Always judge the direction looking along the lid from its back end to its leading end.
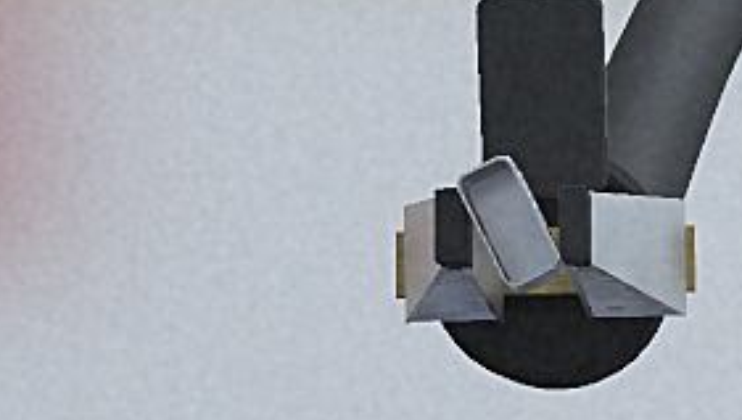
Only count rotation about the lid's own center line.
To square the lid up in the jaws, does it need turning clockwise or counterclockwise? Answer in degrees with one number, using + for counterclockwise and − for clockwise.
26
